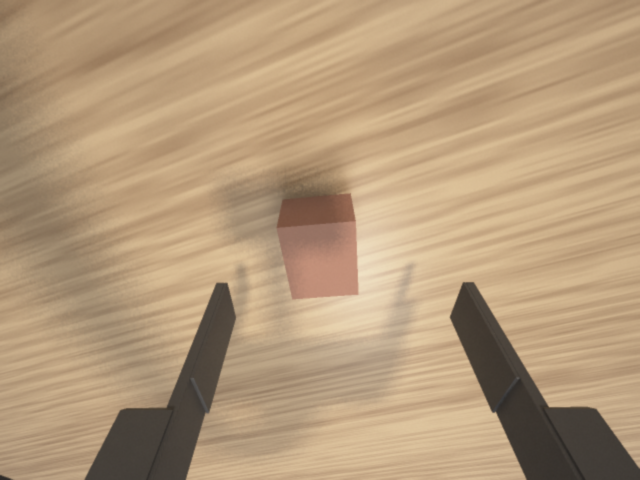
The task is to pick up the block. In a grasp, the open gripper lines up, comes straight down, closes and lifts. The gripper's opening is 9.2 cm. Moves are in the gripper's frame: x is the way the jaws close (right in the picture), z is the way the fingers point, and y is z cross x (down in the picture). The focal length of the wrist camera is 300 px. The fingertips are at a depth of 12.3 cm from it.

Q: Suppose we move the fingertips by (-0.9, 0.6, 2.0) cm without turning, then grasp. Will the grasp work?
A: No

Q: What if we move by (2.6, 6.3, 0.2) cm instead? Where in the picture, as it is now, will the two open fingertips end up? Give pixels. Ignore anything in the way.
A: (300, 377) and (470, 377)

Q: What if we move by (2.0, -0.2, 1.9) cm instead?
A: (285, 266) and (485, 265)

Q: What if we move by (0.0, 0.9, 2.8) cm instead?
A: (247, 272) and (430, 272)

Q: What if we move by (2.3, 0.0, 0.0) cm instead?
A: (288, 300) and (511, 300)
